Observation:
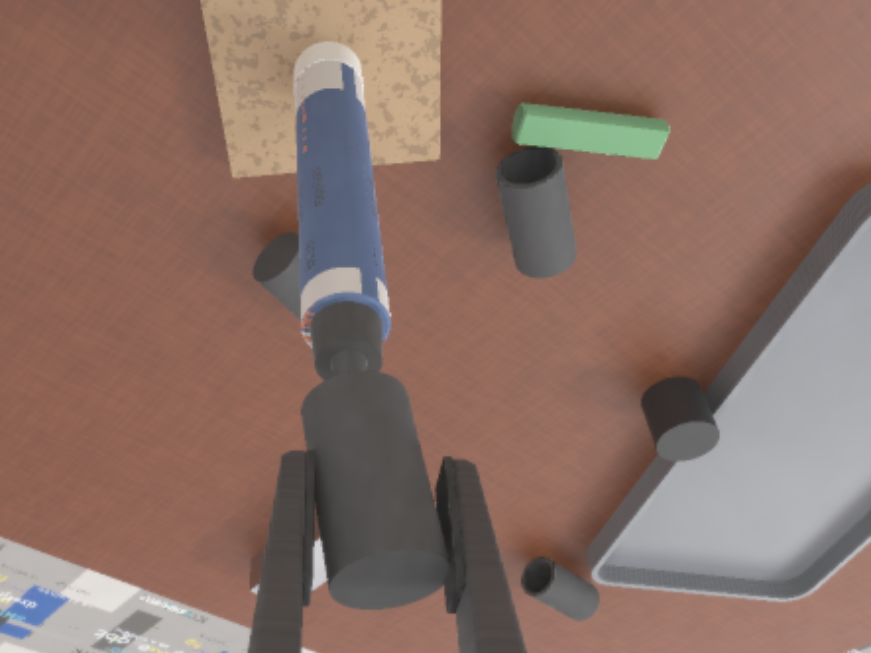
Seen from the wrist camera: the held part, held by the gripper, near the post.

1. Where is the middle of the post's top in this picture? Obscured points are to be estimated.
(350, 388)
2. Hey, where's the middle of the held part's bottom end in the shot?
(354, 404)
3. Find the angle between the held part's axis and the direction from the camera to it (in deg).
53 degrees
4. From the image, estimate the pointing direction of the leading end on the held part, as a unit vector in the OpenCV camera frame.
[-0.14, -0.78, 0.61]
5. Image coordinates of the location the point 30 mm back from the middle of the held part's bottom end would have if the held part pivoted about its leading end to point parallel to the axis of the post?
(365, 552)
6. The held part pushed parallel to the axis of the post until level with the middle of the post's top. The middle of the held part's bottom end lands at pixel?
(352, 378)
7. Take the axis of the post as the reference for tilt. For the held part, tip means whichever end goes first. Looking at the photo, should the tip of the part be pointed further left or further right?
It should be pointed further right.
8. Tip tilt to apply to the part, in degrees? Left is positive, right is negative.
-6°
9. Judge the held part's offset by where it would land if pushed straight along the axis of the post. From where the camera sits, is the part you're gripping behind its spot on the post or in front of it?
In front
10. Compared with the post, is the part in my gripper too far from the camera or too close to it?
It's too close to the camera.
